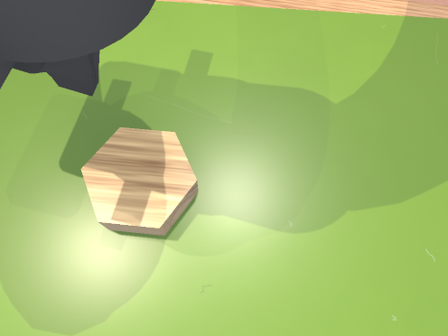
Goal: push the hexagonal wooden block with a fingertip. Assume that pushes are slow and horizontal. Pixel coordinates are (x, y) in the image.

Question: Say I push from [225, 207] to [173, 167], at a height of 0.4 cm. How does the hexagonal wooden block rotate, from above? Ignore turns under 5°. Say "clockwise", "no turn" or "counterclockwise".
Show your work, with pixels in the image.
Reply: In the image, it goes mostly left.
The center of mass is at [142, 180].
The push's line passes above the center of mass.
Pushing left, above the center of mass, turns it counterclockwise.
Answer: counterclockwise
